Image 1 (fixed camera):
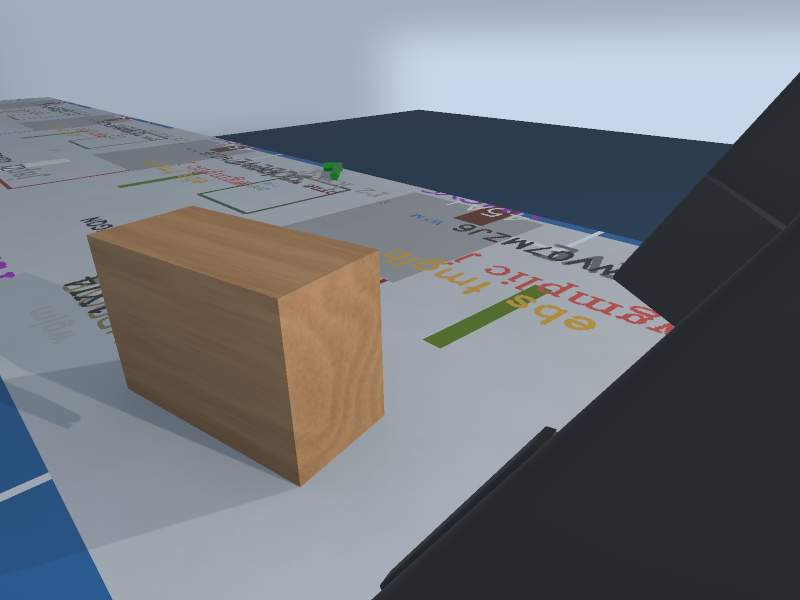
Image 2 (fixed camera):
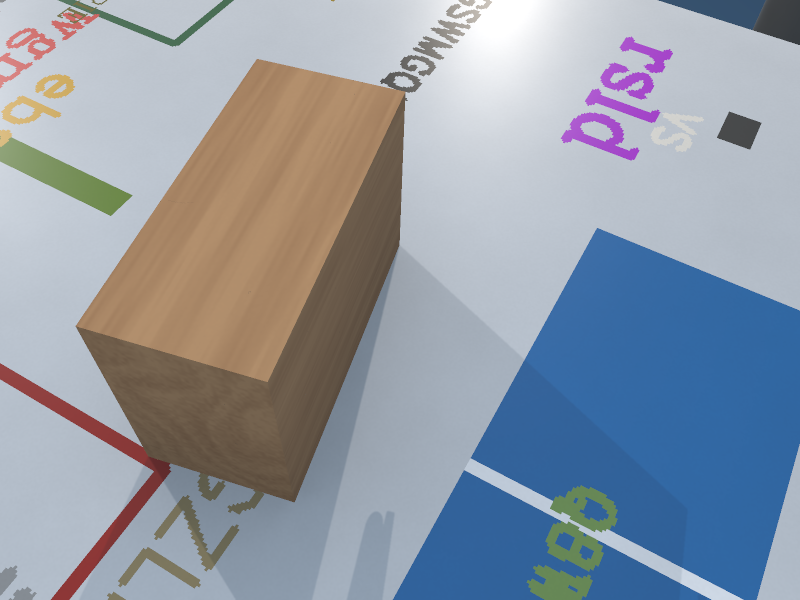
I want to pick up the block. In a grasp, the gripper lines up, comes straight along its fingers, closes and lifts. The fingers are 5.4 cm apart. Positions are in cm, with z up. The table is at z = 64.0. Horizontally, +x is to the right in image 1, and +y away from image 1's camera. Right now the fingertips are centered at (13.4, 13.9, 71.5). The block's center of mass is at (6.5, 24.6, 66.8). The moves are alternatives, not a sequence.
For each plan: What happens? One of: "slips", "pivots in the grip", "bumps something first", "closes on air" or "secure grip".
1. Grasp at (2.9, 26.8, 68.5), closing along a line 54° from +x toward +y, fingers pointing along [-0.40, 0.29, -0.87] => secure grip
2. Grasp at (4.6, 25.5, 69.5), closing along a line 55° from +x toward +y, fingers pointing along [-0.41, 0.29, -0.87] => secure grip
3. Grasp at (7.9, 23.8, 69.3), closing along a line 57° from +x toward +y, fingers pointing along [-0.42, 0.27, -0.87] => secure grip
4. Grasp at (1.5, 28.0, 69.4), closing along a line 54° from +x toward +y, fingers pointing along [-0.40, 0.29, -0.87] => closes on air
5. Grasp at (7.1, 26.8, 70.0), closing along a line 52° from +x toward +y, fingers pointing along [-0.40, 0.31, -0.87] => closes on air
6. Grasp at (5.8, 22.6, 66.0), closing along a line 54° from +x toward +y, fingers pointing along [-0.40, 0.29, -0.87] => bumps something first
